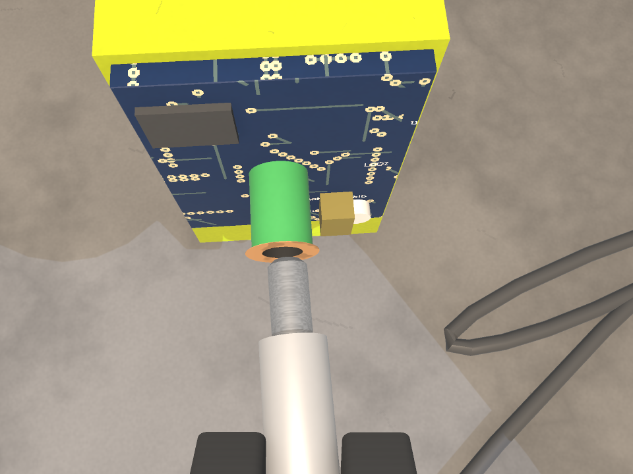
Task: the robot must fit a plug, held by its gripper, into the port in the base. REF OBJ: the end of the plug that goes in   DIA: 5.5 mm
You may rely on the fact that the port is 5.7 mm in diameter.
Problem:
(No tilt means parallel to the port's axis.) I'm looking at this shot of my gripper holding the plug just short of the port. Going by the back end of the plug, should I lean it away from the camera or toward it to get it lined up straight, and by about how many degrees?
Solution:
Away from the camera, 3°
